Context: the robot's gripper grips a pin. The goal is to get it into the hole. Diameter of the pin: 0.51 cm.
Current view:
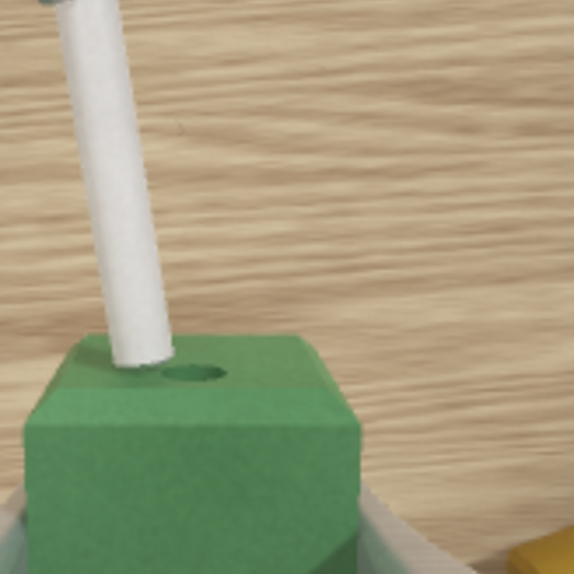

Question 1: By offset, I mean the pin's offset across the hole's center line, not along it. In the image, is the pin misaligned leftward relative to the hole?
Yes
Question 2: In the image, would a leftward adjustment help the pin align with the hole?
No
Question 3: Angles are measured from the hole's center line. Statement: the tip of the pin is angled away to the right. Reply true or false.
true
